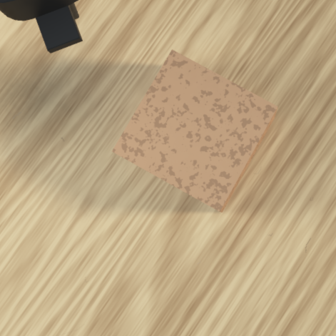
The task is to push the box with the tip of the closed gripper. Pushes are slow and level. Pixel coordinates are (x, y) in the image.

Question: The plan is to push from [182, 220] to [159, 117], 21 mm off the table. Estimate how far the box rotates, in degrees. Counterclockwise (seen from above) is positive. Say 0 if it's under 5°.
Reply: -38
